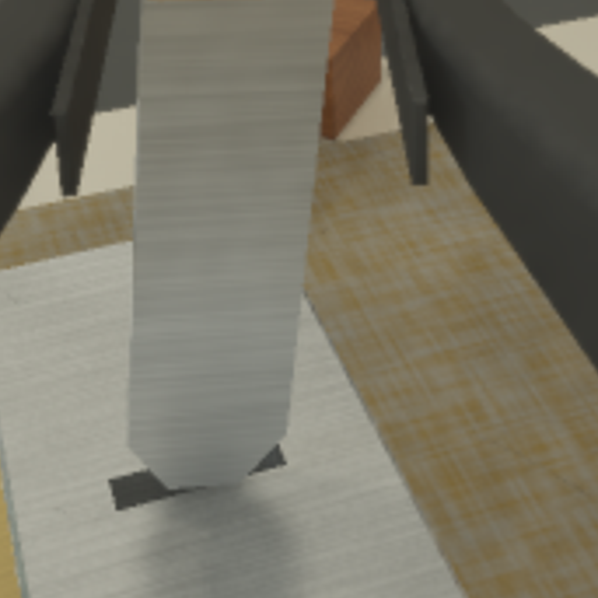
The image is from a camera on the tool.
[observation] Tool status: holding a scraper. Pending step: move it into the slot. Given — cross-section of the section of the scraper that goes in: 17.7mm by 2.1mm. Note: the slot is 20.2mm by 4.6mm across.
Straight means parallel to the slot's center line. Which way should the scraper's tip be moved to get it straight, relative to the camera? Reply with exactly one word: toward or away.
toward
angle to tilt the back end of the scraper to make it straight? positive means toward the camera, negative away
-5°
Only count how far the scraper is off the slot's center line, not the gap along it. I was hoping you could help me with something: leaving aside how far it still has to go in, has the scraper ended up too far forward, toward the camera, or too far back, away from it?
forward
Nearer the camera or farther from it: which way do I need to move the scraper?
Farther from it.
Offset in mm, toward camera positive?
2.1 mm
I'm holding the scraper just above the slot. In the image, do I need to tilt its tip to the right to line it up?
Yes
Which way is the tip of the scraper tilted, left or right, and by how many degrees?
Left, 6 degrees
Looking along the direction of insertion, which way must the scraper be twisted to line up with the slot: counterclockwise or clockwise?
counterclockwise
